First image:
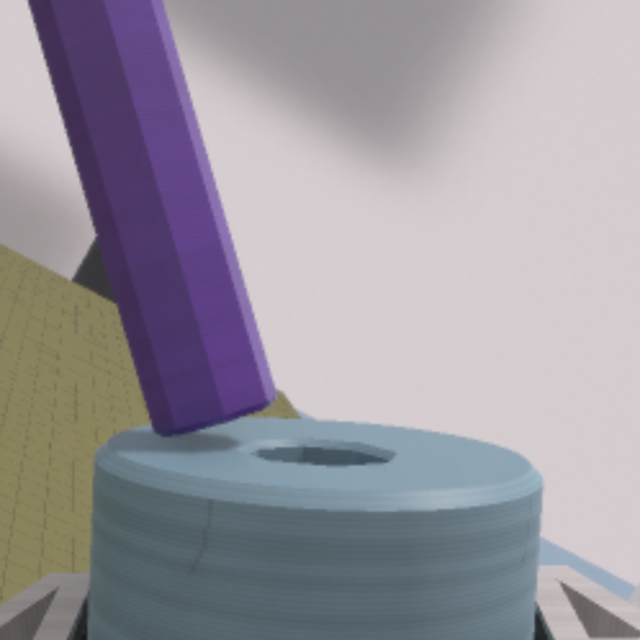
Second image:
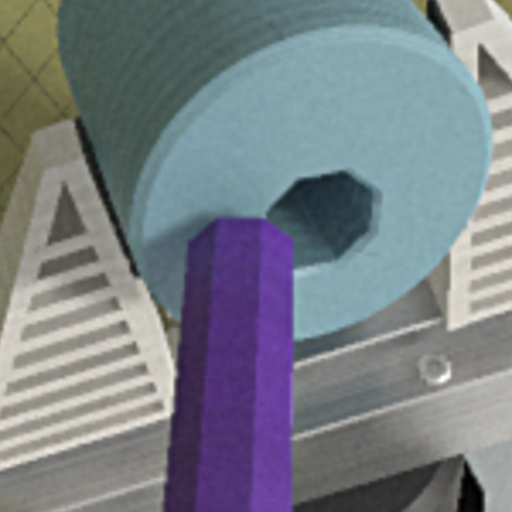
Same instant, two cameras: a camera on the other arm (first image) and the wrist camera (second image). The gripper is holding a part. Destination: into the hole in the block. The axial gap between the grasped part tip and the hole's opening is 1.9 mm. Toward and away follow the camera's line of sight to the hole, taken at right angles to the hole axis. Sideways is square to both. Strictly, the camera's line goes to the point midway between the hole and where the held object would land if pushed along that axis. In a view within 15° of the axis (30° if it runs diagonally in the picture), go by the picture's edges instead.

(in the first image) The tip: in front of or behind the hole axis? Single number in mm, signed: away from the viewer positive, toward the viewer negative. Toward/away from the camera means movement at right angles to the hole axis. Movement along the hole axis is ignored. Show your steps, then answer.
The first image: tip at (218, 420), hole at (317, 451)
The second image: tip at (241, 252), hole at (320, 225)
Let g be the gap along the axis, d the offset away from the first image's camera, and s the offset to the right in the first image
s ≈ -8.7 mm
In the first image it looks 2.2 mm out along the axis: 0.99 g + 0.16 d + 0.01 s = 2.2
In the second image it looks -1.6 mm out along the axis: 0.68 g - 0.71 d + 0.14 s = -1.6
Solving: g = 1.9 mm, d = 2.4 mm
Final answer: 2.4

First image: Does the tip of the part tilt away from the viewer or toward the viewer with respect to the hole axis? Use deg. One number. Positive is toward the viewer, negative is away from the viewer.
3

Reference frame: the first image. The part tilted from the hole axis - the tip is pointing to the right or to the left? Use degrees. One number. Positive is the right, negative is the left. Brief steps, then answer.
Tip at (218, 420)
30 mm back along its center line: (122, 92)
If it were straight, that would be at (233, 75)
The difference has a component of 112.0 px to the left
At about 11.53 px/mm, that's 112.0 / 11.53 = 9.7 mm
Its tail end leans asin(9.7 / 30) = 19° that way, so its tip points to the right
Final answer: 19

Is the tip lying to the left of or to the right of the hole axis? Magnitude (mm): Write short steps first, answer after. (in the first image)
Tip at (218, 420), hole at (317, 451)
Gap along the axis ≈ 1.9 mm
Pushed straight in, it lands at (217, 442)
Its miss has a component of 100.5 px to the left
Scale that way ≈ 11.5 px/mm
Offset = 100.5 / 11.5 = 8.7 mm
Final answer: 8.7 mm left
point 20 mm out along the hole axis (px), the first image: (329, 216)
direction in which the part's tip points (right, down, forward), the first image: [0.28, 0.96, 0.01]
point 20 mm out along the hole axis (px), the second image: (393, 355)
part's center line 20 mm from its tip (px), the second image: (234, 400)
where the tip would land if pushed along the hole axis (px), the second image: (236, 241)

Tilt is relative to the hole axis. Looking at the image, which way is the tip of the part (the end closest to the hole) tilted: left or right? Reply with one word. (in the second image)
right

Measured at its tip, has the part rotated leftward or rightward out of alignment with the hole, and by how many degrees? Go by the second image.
Rightward, 18°
